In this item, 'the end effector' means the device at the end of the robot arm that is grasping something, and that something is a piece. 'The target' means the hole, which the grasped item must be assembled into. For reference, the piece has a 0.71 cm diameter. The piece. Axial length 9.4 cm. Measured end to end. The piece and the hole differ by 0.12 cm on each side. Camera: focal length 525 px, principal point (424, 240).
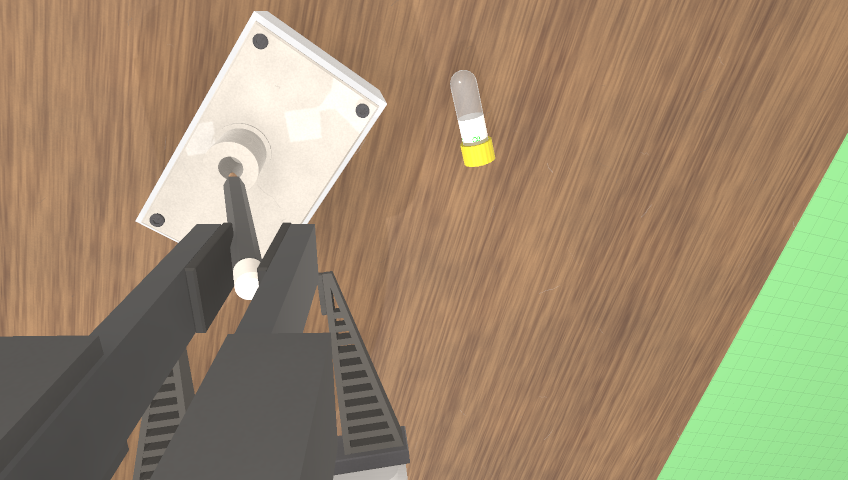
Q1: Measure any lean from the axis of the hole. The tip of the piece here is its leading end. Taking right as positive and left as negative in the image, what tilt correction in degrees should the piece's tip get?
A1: 12°

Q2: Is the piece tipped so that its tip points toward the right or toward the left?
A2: Its tip points toward the left.

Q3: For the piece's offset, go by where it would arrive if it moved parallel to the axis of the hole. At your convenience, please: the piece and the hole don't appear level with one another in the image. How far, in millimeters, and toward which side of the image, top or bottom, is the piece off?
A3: Toward the top, 0.7 mm

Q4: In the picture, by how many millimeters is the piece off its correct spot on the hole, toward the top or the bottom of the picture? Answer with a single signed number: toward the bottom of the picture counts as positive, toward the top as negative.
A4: -0.7 mm

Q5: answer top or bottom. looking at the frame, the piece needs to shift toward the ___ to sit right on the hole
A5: bottom

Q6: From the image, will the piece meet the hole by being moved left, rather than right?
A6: Yes

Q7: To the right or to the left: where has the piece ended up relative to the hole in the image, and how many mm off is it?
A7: To the right, 2.1 mm
